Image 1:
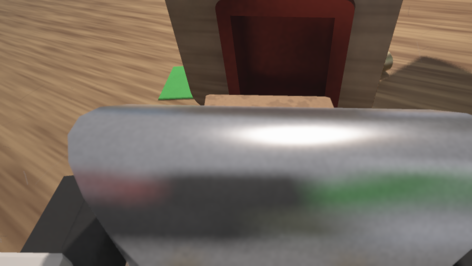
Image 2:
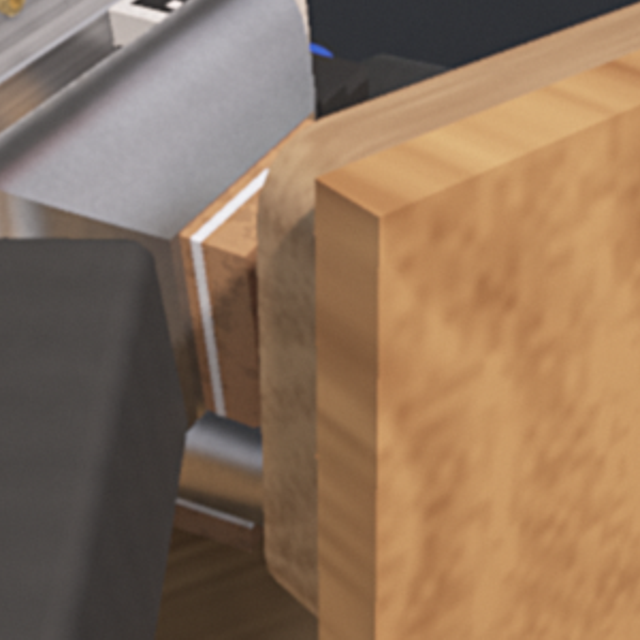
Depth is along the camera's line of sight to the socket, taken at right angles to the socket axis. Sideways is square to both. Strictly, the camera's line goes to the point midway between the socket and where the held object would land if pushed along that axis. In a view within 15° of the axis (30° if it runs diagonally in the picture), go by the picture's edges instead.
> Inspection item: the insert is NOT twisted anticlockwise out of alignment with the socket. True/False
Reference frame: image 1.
True
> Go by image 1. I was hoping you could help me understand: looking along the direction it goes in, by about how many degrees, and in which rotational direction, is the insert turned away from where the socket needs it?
7° clockwise
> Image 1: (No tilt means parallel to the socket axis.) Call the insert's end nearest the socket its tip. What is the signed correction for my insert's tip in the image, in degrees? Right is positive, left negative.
18°
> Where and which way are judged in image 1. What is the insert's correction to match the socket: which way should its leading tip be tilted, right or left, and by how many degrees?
Right, 18 degrees
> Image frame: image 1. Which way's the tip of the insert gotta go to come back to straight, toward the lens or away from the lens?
Toward
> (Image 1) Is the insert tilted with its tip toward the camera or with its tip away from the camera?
It's tilted 6° with its tip away from the camera.
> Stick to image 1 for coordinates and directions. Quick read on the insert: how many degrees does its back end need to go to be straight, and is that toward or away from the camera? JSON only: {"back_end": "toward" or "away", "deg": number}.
{"back_end": "away", "deg": 6}
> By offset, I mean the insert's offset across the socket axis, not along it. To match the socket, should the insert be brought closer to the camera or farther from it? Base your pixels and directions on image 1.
Closer
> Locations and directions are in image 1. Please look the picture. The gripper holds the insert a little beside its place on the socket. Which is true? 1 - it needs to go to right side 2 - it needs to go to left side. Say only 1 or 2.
2
